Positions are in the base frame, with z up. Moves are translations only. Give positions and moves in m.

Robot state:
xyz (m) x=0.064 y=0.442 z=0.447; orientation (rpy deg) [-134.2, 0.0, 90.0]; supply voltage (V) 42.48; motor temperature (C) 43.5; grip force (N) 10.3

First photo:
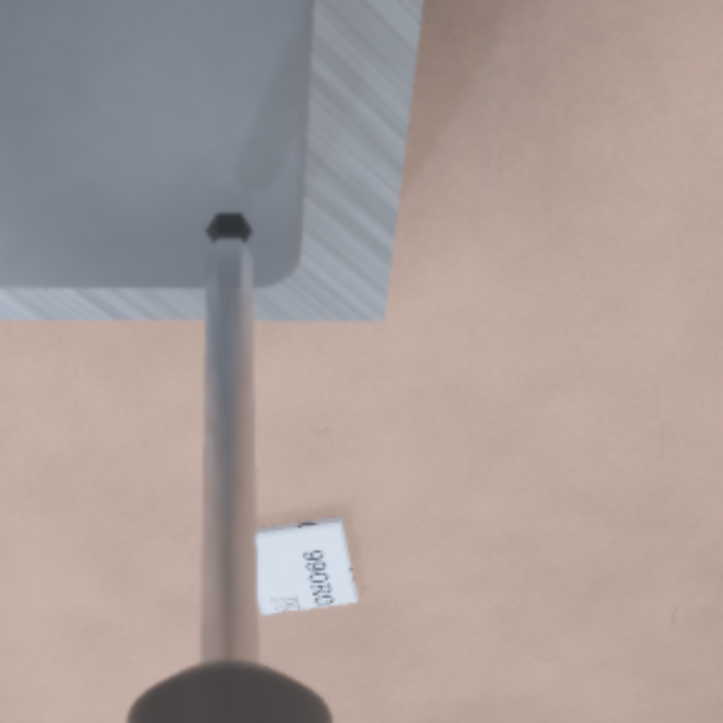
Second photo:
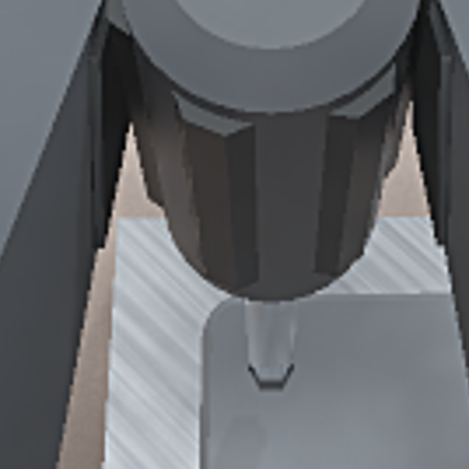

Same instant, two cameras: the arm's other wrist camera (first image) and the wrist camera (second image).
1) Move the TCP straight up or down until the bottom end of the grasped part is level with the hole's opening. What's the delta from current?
x=0.000 y=0.000 z=-0.005
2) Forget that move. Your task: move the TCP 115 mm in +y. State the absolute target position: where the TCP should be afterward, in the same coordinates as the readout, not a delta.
x=0.064 y=0.557 z=0.447
